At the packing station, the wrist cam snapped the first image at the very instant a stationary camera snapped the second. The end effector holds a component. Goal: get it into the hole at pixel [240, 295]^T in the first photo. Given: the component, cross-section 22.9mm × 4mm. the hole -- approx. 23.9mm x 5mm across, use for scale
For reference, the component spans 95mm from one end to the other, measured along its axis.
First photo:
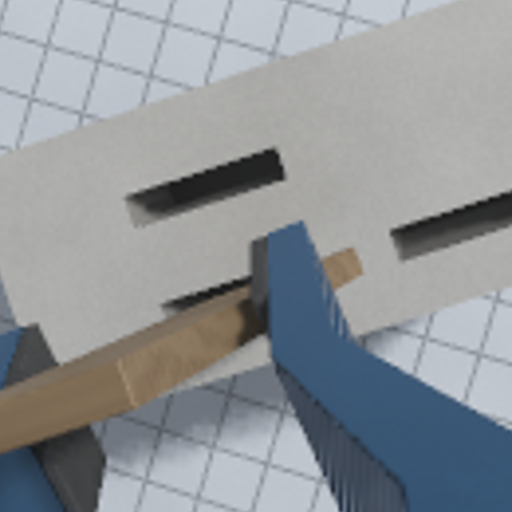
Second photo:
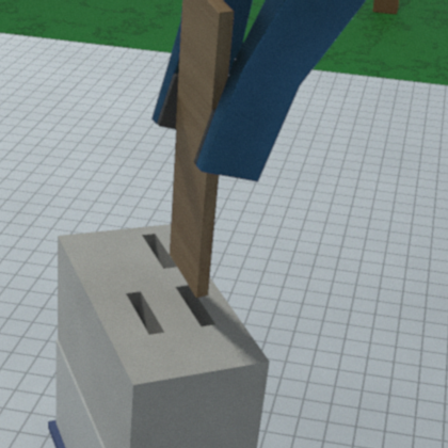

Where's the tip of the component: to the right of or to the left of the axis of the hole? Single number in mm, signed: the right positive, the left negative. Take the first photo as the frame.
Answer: 7

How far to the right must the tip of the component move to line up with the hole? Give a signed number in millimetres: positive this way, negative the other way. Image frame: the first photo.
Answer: -7
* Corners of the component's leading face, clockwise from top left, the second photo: (169, 254), (180, 252), (208, 295), (196, 298)
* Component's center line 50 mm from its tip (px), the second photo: (197, 141)

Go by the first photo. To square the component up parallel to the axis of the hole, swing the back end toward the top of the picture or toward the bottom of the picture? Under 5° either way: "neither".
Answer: neither
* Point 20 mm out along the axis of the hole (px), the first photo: (223, 318)
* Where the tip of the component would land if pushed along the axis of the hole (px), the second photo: (186, 292)
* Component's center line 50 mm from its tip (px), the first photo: (176, 341)

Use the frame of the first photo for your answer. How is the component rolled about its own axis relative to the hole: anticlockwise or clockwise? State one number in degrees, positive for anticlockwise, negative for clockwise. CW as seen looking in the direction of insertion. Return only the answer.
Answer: 3

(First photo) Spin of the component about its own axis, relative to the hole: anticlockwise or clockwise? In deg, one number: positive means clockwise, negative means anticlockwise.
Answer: -3

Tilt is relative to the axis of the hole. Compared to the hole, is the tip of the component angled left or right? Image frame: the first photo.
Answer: Right.

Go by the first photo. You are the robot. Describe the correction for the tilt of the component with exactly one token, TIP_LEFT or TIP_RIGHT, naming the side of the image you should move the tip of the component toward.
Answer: TIP_LEFT

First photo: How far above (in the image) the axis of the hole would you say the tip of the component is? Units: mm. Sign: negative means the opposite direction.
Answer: 2

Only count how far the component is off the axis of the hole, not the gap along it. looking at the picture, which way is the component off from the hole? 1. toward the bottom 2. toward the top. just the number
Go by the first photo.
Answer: 2
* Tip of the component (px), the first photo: (285, 286)
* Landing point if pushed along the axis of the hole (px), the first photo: (289, 280)
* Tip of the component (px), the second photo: (188, 274)
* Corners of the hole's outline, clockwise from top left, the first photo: (159, 303), (312, 255), (323, 287), (170, 335)
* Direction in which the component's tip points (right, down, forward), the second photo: [-0.11, 0.75, 0.65]
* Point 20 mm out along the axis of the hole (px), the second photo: (200, 250)
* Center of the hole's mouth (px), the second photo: (195, 305)

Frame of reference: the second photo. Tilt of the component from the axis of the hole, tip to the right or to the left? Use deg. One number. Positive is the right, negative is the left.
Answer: 1
